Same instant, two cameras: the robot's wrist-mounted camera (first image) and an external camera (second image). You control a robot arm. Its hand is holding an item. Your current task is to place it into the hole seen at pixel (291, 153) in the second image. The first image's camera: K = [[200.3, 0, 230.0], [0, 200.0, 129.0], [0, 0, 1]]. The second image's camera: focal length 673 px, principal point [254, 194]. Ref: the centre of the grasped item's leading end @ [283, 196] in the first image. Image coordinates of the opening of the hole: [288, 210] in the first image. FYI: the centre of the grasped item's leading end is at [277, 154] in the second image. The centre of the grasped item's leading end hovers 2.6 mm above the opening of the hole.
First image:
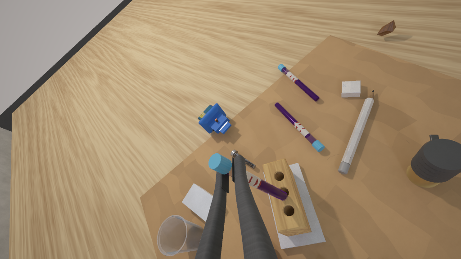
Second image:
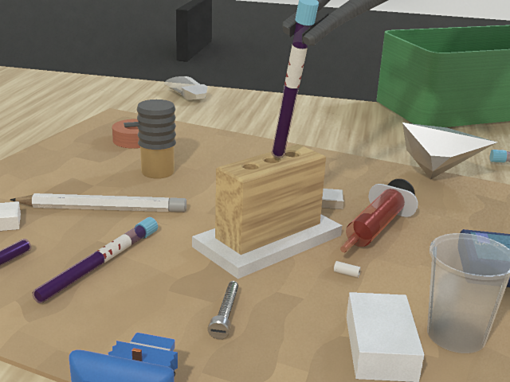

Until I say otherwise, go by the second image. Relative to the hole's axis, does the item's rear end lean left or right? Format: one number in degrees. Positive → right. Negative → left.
7

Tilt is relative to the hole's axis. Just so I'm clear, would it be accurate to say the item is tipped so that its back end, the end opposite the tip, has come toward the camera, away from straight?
Yes

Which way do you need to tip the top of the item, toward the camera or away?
away

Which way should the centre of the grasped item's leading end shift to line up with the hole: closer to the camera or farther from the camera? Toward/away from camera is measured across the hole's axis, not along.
Farther

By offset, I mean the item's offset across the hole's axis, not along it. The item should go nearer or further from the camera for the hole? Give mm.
Further, 9.1 mm.

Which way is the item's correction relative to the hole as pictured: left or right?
Right

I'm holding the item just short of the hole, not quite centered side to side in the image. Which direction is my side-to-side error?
Leftward.
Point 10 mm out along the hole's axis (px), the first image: [286, 208]
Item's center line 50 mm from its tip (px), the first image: [256, 182]
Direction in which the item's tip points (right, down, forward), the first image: [0.61, 0.44, 0.66]
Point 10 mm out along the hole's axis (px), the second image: [292, 138]
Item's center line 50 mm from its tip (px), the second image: [292, 83]
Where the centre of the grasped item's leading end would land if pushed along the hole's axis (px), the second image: [277, 158]
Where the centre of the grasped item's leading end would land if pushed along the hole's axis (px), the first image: [284, 197]

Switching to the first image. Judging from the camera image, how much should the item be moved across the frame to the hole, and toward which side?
2.3 mm toward the right

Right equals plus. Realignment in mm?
2.3 mm
